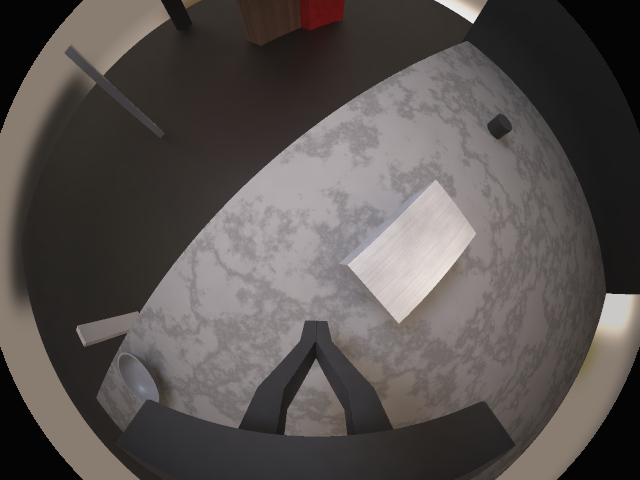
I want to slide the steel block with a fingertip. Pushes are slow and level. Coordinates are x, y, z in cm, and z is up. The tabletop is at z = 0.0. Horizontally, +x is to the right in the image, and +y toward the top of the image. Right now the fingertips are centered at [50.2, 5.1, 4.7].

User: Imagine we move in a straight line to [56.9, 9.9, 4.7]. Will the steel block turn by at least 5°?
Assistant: No.

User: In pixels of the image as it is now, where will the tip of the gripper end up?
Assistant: [401, 266]

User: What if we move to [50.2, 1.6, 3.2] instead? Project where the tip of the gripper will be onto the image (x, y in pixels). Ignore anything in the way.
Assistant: [316, 360]

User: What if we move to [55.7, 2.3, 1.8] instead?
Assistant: [374, 344]

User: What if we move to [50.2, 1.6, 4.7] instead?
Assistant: [316, 368]

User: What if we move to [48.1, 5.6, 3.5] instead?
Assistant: [290, 318]

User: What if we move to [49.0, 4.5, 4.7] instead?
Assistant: [300, 336]
